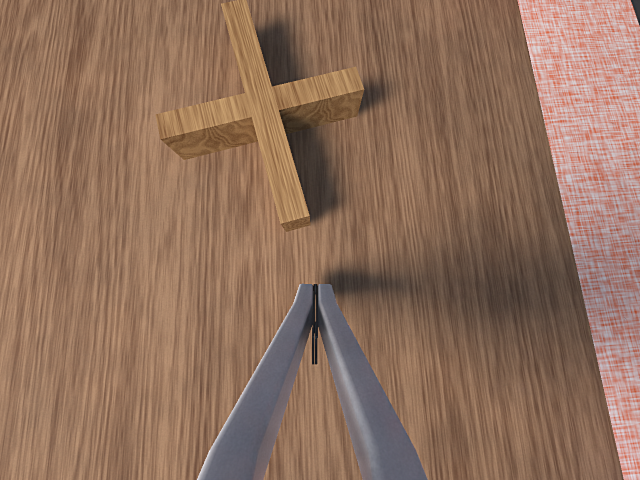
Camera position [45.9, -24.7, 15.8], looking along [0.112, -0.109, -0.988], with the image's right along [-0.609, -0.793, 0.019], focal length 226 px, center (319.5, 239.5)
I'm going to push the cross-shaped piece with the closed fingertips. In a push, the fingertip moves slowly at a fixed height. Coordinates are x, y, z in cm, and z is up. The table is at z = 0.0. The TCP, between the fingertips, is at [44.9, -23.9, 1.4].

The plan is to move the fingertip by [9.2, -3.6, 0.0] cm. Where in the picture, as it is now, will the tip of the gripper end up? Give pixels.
[276, 153]

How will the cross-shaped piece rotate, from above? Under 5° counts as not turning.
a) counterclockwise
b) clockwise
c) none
c

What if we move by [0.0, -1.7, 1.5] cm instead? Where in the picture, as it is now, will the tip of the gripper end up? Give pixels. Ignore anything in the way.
[339, 278]

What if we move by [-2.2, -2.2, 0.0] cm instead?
[364, 301]

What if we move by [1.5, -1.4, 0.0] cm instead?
[318, 263]
